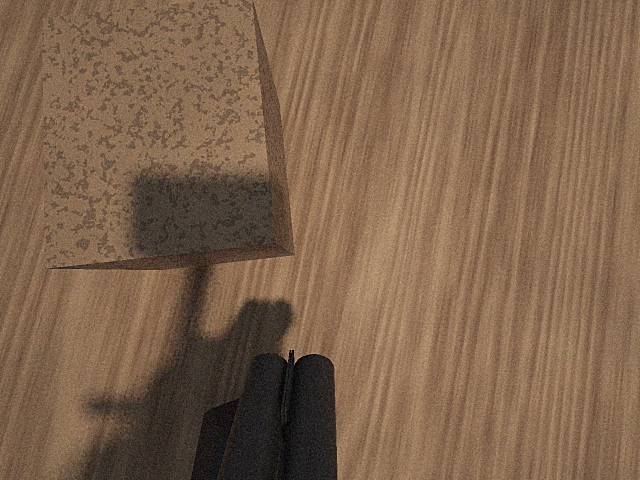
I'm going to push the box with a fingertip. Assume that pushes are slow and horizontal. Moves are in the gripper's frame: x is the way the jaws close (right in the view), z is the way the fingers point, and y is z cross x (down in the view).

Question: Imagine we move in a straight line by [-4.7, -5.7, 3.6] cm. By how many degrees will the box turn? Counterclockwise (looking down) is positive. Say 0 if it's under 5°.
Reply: 0

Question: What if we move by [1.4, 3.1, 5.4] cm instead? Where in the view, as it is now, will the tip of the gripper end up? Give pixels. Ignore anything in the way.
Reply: [328, 329]

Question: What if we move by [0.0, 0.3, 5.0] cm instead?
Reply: [302, 290]
